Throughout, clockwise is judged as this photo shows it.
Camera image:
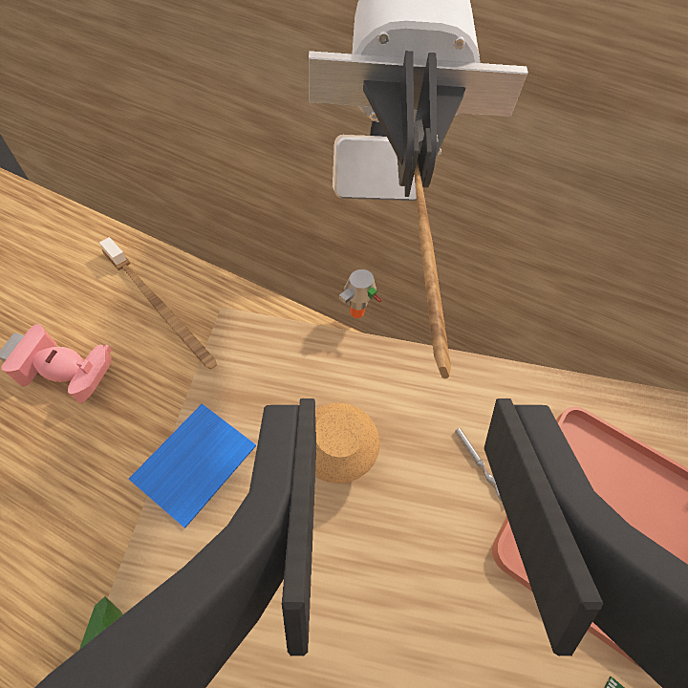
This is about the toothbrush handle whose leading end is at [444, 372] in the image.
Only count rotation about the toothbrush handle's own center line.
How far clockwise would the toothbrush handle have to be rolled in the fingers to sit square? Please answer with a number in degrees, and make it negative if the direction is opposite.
26
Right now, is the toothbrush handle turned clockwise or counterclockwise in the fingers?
Counterclockwise
